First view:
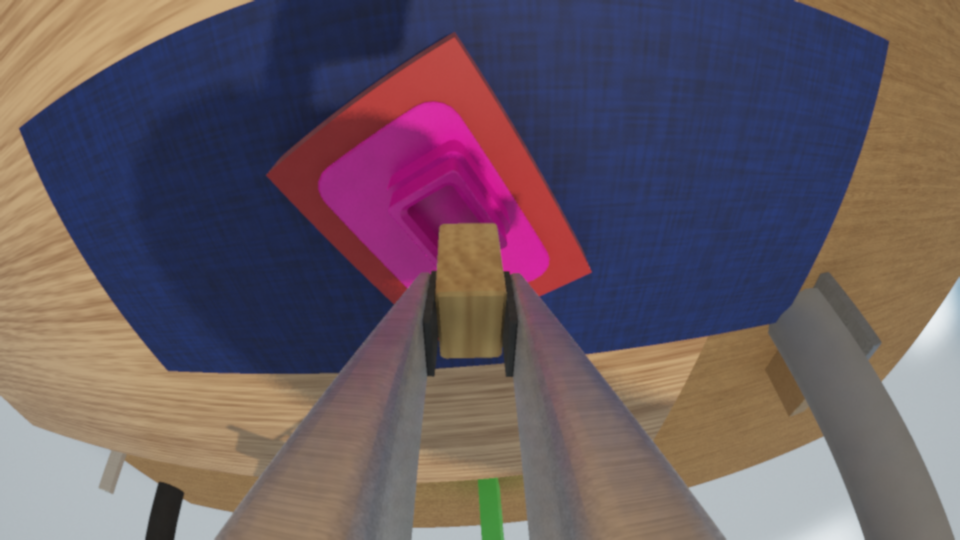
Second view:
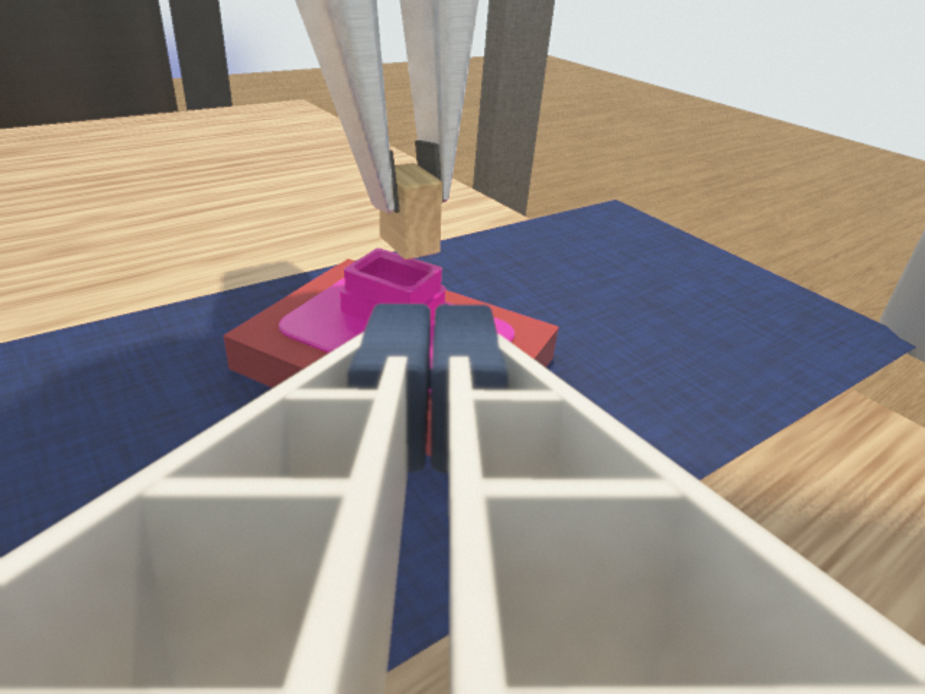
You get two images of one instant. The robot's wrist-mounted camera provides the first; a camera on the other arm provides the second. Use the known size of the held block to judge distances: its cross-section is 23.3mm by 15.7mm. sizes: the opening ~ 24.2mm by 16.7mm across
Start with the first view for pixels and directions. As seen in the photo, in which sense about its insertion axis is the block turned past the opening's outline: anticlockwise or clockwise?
clockwise
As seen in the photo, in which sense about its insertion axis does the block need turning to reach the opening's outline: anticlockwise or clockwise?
anticlockwise
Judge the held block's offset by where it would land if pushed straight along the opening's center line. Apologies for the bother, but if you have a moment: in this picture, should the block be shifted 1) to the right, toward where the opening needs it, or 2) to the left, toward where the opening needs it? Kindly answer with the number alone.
2
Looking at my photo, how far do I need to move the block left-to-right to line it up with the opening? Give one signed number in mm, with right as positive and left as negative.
-5.4 mm
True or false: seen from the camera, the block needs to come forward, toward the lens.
True
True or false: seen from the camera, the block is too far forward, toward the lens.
False
